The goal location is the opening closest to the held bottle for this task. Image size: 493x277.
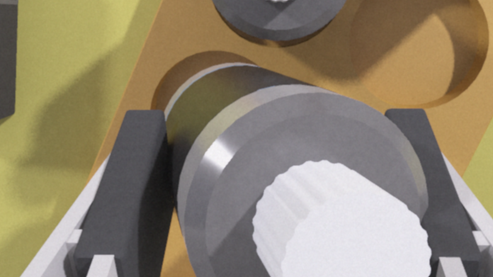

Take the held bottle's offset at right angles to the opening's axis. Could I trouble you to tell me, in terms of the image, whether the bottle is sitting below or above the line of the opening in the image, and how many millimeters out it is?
Above, 3 mm
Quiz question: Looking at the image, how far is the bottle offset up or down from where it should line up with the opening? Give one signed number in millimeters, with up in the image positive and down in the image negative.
+3 mm
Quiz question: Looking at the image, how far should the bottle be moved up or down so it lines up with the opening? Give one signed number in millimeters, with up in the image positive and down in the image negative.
-3 mm
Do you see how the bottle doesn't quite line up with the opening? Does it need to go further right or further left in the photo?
It needs to go further left.
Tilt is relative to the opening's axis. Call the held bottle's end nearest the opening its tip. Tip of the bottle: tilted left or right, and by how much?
Left by 13.6°
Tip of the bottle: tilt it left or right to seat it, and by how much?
Right by 13.6°
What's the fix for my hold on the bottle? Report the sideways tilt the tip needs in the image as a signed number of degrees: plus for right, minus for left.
13.6°
